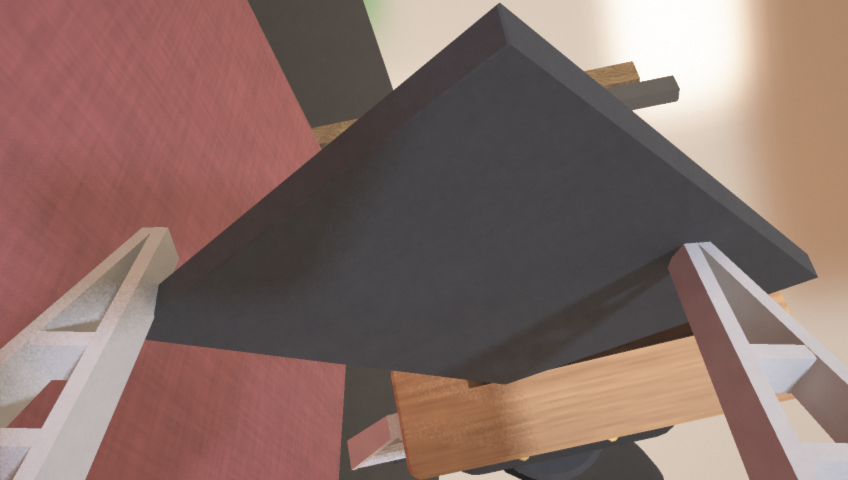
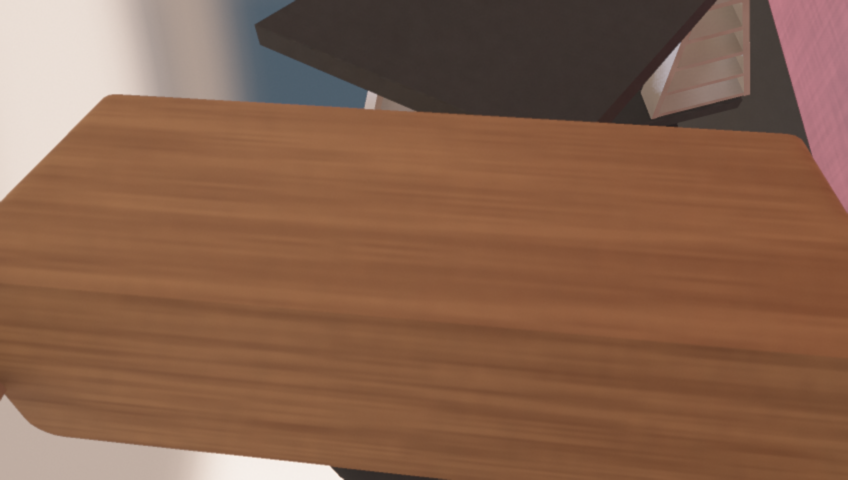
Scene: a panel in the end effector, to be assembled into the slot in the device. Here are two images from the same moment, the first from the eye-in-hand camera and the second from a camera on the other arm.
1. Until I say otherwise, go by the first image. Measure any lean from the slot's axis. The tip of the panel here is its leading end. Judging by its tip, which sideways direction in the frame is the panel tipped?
Right

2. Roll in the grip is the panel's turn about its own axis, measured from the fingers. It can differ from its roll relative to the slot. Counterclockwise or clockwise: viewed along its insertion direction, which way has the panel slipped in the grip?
It has slipped counterclockwise in the grip.

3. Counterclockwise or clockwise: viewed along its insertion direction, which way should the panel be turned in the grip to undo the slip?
It should be turned clockwise in the grip.

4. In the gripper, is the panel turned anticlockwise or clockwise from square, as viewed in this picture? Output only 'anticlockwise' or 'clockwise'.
anticlockwise

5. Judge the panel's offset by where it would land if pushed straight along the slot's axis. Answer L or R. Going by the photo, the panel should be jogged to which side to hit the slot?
L

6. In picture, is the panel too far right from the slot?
Yes
